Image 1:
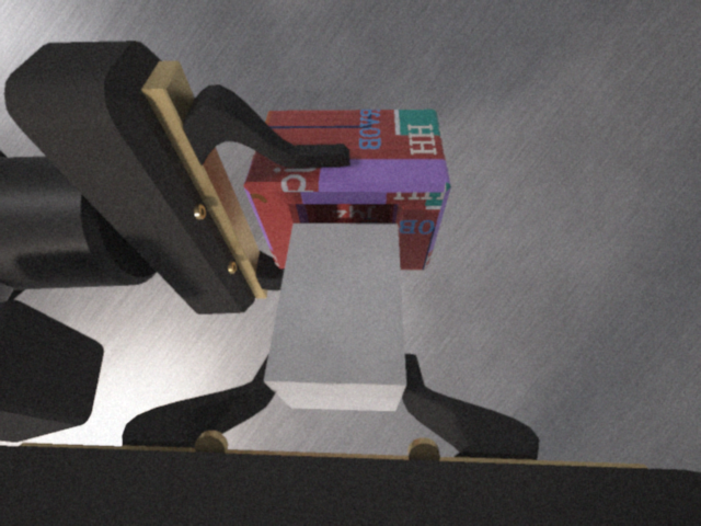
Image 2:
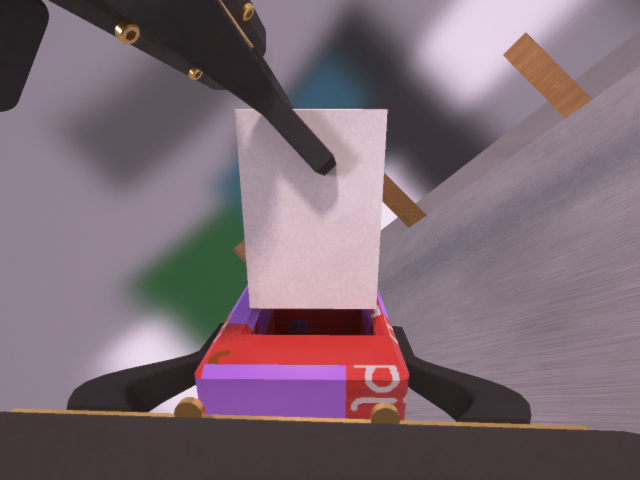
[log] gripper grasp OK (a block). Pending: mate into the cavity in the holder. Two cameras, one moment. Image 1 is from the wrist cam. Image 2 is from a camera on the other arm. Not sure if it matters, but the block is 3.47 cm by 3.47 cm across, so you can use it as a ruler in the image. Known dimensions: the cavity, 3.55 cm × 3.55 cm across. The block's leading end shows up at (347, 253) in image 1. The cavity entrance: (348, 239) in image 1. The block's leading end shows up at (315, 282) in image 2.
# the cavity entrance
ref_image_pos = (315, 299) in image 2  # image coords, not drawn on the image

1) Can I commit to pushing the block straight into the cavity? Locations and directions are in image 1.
Yes. It's lined up and straight, so push it straight in.
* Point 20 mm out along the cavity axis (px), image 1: (345, 284)
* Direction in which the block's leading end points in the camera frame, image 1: [0.03, -0.82, 0.57]
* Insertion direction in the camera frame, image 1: [0.03, -0.82, 0.57]
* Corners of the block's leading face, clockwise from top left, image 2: (272, 262), (361, 263), (376, 309), (249, 308)
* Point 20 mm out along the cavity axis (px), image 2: (315, 243)
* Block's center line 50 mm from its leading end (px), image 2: (314, 120)
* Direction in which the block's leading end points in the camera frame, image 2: [0.00, 0.96, 0.28]
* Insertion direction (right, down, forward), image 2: [0.00, 0.96, 0.28]
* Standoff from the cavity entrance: 6.6 mm
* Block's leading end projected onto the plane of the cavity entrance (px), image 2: (315, 299)
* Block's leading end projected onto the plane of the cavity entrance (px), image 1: (348, 239)
